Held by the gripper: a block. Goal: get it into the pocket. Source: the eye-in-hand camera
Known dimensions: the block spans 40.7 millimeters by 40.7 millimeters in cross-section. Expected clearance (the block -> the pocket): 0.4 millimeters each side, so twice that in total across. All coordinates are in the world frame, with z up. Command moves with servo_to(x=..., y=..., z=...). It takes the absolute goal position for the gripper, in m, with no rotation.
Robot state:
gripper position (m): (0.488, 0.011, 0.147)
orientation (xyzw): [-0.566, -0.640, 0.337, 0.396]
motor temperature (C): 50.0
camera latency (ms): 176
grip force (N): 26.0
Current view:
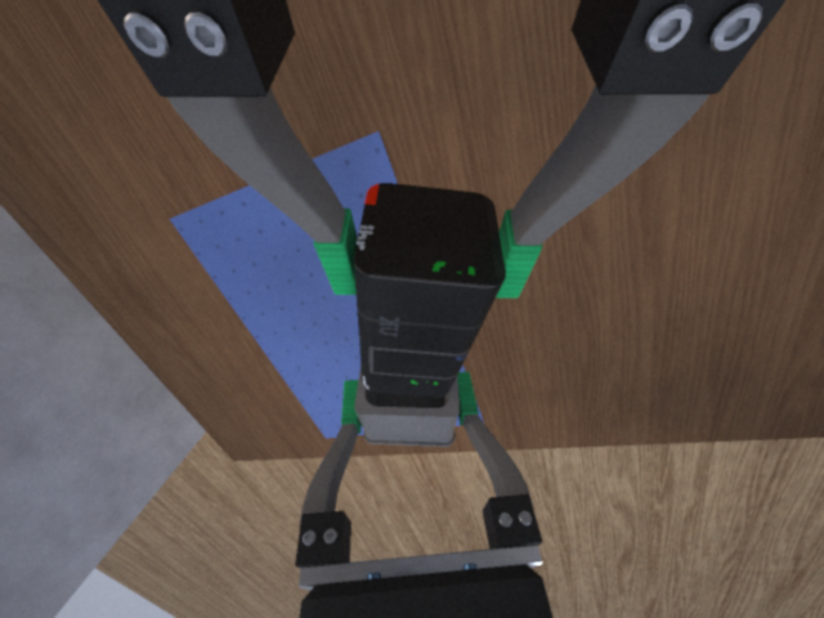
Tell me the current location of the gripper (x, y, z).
(0.488, 0.011, 0.147)
